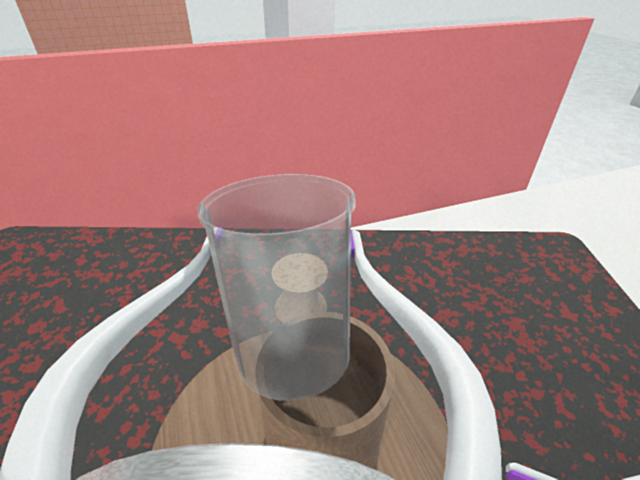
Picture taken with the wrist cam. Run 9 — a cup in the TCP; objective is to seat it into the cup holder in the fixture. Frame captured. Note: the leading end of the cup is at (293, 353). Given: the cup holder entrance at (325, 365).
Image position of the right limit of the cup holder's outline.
(385, 364)
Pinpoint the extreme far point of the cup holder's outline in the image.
(322, 317)
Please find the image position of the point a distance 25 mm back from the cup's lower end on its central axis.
(288, 308)
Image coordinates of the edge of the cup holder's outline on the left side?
(263, 366)
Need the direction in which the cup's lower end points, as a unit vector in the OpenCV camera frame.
[0.05, 0.89, 0.46]
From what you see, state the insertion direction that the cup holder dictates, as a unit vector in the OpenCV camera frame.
[-0.01, 0.79, 0.62]
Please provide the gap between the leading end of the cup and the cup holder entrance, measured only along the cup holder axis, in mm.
7
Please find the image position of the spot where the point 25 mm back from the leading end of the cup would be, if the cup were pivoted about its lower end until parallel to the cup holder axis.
(291, 317)
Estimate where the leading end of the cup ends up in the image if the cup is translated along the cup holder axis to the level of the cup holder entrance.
(294, 363)
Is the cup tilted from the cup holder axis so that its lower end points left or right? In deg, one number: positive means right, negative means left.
3
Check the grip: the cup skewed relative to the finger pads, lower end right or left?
right
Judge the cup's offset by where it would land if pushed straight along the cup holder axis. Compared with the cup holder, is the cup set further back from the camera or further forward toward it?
Further back
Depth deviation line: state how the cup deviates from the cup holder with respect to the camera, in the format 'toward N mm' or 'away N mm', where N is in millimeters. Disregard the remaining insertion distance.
away 2 mm
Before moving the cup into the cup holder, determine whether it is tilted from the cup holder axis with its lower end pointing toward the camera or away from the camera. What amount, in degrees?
11 degrees toward
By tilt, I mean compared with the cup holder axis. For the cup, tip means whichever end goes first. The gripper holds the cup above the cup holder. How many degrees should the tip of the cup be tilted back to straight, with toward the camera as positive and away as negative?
-11°
